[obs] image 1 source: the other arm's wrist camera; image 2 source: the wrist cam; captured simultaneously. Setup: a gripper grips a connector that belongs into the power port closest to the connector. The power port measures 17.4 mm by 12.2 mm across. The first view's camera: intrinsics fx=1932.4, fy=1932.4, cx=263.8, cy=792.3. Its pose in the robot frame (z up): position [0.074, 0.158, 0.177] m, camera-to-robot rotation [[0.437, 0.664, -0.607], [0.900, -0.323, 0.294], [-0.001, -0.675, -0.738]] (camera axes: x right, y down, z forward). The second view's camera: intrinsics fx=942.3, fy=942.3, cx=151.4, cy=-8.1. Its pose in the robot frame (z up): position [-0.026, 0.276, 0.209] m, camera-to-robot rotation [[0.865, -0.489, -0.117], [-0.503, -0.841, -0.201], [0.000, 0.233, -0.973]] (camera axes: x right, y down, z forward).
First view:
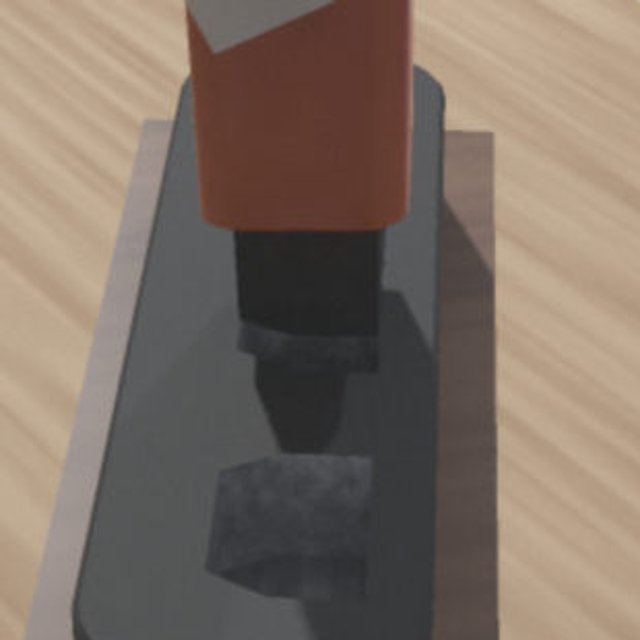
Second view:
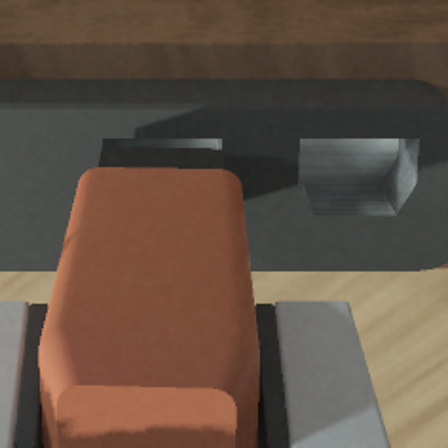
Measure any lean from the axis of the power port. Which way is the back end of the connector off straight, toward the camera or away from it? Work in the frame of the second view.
Away from the camera, by 3°.
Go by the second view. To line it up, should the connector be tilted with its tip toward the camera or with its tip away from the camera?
Tilt it 3° with its tip away from the camera.
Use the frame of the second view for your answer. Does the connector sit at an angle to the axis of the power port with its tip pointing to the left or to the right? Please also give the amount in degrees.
2 degrees right
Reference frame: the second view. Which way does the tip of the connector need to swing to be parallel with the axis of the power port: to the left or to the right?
left
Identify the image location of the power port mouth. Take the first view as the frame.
[311, 312]
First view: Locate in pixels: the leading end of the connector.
[313, 284]
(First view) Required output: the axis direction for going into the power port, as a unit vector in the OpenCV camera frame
[0.00, 0.67, 0.74]
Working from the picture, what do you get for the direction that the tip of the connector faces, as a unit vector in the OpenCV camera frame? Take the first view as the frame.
[0.05, 0.71, 0.71]
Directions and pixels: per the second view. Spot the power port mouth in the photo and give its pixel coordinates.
[162, 177]
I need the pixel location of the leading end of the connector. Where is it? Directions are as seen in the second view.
[162, 184]
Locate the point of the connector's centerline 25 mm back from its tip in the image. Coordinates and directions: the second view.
[156, 285]
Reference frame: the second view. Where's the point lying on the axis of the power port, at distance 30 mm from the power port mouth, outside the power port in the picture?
[164, 286]
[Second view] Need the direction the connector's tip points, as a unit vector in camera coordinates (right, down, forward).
[0.04, -0.28, 0.96]
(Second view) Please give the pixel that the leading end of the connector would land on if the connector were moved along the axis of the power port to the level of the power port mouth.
[162, 176]
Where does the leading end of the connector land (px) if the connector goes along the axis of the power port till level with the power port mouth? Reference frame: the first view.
[312, 312]
